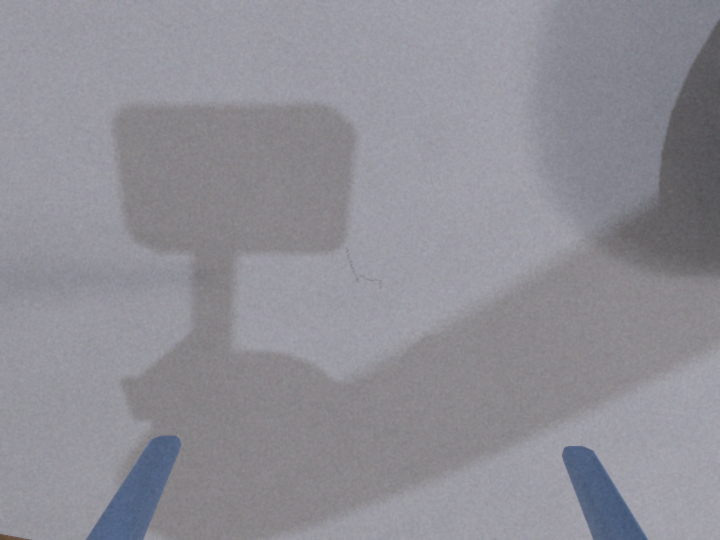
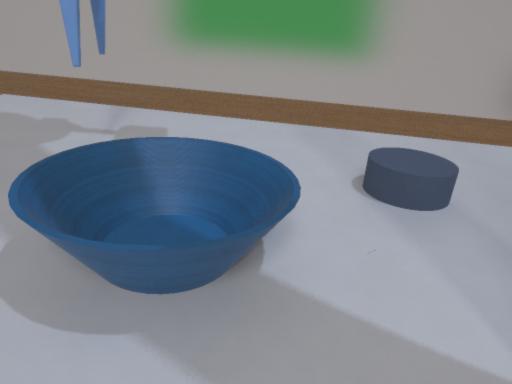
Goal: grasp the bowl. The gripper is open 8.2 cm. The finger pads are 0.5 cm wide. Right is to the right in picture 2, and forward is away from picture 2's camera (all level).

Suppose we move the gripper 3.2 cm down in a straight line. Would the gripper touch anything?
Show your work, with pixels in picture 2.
Path of the gripper's tip: [91, 59] to [94, 99]
Height above the table: 7.8 cm to 4.6 cm
Nothing is in the way.
Answer: No.
